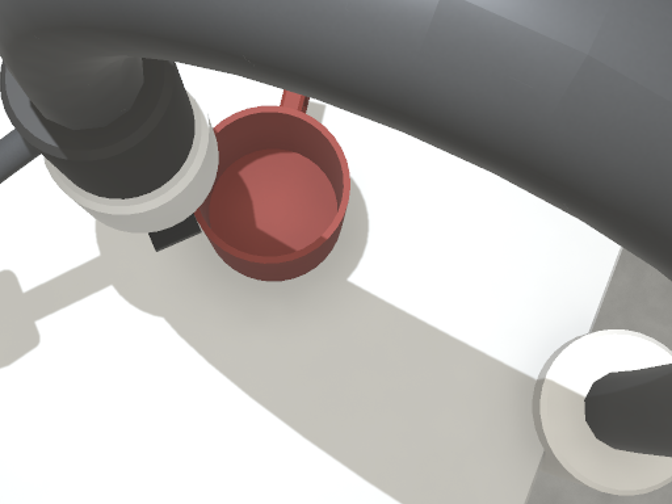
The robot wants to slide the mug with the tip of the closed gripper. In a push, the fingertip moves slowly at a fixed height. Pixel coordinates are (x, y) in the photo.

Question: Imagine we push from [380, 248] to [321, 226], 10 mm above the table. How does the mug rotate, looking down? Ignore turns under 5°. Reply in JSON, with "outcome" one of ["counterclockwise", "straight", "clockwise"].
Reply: {"outcome": "straight"}
